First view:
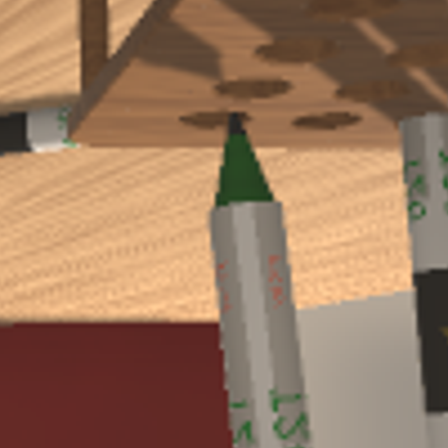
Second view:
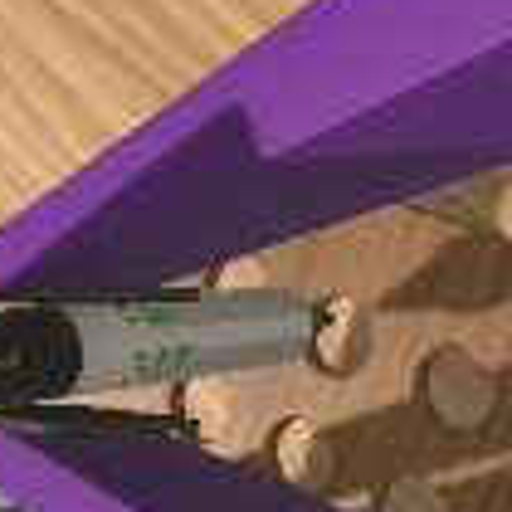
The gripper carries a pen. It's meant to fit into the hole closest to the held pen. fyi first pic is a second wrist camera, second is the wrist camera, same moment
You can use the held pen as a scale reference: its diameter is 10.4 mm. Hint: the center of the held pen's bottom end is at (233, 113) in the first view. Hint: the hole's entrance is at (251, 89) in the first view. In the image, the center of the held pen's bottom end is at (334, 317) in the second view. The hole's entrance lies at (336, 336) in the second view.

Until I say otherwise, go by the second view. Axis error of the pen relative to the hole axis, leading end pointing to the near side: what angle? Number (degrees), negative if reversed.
+1
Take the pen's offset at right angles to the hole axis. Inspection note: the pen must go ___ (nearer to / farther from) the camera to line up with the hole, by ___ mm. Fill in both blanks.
Farther from, 2 mm
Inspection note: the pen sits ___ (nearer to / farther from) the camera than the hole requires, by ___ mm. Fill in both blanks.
Nearer to, 2 mm
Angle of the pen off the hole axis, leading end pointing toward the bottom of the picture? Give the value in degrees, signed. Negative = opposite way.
-3
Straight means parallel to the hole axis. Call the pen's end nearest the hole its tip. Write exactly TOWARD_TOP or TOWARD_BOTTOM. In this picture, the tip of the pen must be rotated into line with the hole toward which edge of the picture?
TOWARD_BOTTOM
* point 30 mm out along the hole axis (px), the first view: (265, 300)
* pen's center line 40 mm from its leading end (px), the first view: (267, 401)
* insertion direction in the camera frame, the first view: [-0.07, -0.98, 0.18]
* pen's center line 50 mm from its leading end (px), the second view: (92, 347)
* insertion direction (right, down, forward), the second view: [0.70, -0.02, 0.71]
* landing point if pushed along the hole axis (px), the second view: (348, 317)
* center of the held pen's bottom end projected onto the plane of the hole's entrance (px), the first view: (232, 87)
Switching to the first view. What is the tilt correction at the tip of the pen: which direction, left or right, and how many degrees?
Right, 3°
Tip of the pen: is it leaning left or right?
Left.
